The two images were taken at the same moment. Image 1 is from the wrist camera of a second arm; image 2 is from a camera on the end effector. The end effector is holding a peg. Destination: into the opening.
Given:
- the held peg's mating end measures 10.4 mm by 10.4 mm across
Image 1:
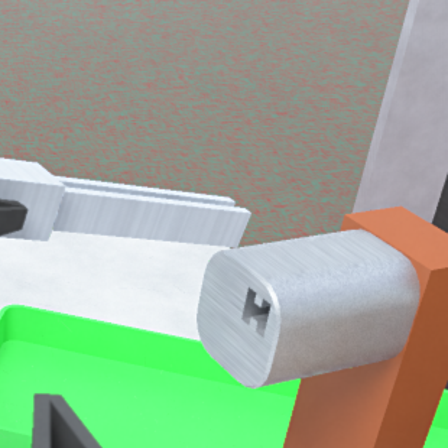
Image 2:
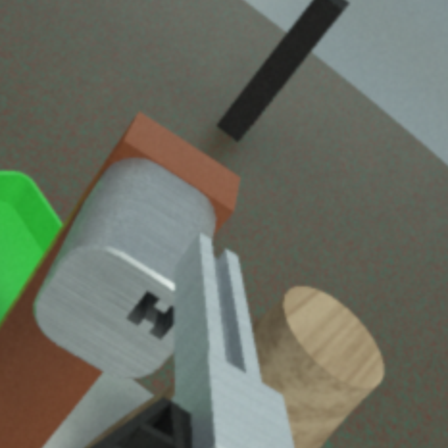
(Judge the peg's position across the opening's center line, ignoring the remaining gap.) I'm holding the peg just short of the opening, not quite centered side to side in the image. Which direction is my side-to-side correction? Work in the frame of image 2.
Leftward.
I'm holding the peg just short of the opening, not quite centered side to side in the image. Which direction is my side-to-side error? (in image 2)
Rightward.
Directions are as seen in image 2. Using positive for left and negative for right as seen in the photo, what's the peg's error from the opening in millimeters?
-8.6 mm
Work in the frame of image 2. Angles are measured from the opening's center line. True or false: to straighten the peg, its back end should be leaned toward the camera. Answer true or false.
false
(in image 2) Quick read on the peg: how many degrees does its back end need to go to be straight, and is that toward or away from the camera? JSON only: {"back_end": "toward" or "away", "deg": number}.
{"back_end": "away", "deg": 12}
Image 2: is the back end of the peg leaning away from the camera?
no
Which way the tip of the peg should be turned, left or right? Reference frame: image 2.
It should be turned to the right.
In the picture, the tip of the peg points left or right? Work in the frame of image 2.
left
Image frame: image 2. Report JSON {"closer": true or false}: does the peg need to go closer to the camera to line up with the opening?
{"closer": false}
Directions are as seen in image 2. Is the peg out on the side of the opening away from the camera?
No
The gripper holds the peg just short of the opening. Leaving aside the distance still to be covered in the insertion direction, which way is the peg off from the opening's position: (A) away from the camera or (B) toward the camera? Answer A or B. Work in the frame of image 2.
B
